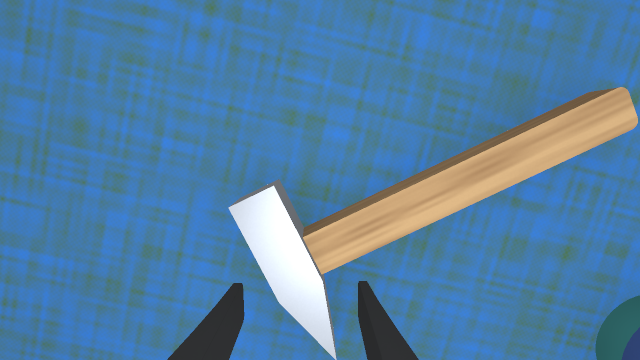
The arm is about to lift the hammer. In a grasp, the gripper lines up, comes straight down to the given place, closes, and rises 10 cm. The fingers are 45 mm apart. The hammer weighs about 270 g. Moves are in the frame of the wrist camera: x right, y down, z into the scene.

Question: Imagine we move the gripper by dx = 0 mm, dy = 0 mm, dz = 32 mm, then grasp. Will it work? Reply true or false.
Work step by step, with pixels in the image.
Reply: Open fingertips: (257, 277) and (349, 276)
Their height above the table: 5 mm
Way in: clear.
The fingers overlap it by 17 mm from their tips.
Width at the pads: 28 mm
Once gripped, the pads press on it about 15° from head-on.
Weight: about 270 g
Center of mass: (307, 248), 15 mm horizontally from the middle of where it's gripped
The pads can hold that.
Answer: true
